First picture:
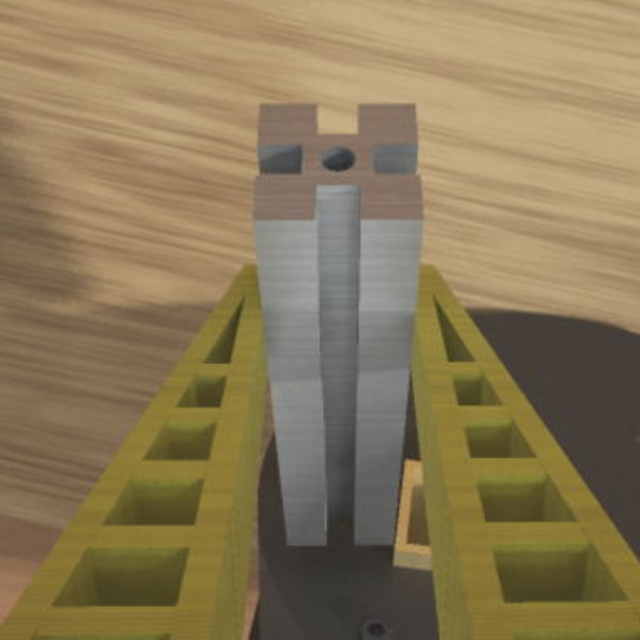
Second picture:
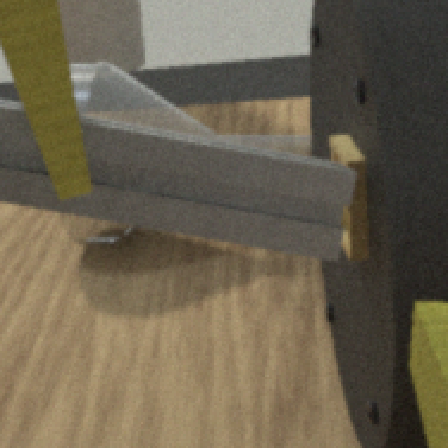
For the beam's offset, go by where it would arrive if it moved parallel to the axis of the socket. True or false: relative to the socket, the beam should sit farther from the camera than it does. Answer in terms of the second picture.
True
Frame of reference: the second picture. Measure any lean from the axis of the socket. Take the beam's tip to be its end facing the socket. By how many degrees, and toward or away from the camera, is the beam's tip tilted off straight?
5 degrees, away from the camera.
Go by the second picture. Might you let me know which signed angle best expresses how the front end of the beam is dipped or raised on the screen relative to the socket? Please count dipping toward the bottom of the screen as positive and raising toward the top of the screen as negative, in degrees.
+16°
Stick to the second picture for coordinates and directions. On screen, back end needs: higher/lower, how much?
Lower, 16°
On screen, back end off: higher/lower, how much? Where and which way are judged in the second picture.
Higher, 16°
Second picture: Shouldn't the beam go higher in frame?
Yes
